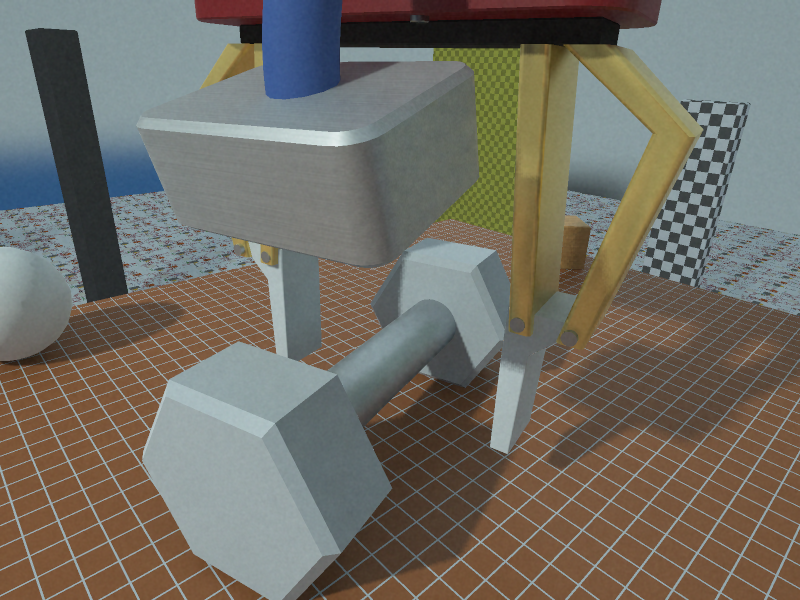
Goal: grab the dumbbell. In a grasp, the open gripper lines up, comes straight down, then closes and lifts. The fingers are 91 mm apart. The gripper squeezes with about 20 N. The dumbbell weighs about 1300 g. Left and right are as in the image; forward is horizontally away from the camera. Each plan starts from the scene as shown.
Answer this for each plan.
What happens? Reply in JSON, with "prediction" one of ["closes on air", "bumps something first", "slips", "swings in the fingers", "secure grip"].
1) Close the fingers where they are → {"prediction": "secure grip"}
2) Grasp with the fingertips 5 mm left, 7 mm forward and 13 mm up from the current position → {"prediction": "slips"}
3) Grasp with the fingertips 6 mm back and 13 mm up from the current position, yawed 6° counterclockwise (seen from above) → {"prediction": "slips"}
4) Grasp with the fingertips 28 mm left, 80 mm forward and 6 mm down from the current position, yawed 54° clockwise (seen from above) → {"prediction": "closes on air"}
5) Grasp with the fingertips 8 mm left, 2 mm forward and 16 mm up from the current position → {"prediction": "slips"}
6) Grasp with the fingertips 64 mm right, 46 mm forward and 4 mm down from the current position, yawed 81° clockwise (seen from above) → {"prediction": "slips"}
